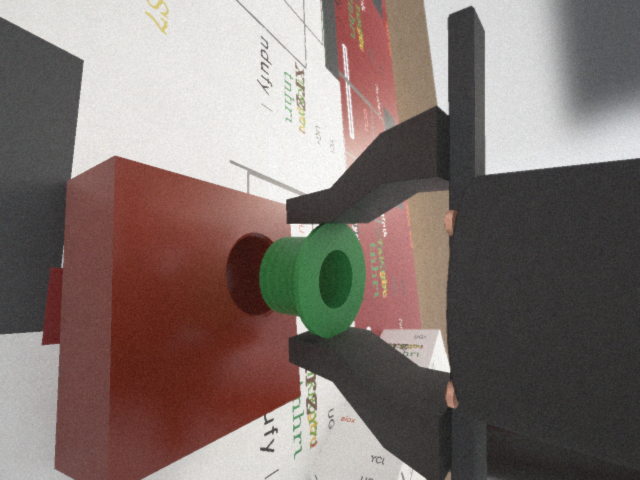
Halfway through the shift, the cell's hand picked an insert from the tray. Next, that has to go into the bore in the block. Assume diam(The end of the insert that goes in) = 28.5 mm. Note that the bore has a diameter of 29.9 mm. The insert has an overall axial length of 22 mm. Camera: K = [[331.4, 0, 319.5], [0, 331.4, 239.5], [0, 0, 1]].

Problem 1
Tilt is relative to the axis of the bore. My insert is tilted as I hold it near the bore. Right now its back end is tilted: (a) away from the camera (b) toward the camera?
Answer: b
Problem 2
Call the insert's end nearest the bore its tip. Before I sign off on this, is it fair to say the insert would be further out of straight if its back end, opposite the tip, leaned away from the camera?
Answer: No
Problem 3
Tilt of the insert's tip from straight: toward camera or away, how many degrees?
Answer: Away, 5°
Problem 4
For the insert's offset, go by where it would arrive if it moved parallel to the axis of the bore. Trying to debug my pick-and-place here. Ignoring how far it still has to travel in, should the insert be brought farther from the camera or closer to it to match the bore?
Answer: Closer
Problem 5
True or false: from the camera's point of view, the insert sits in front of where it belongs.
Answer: False
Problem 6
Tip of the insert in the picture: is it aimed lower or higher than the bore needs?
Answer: higher
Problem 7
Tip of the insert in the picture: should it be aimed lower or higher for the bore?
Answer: lower
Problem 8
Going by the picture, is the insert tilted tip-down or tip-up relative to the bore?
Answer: tip-up
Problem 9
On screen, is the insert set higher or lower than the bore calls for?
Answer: lower
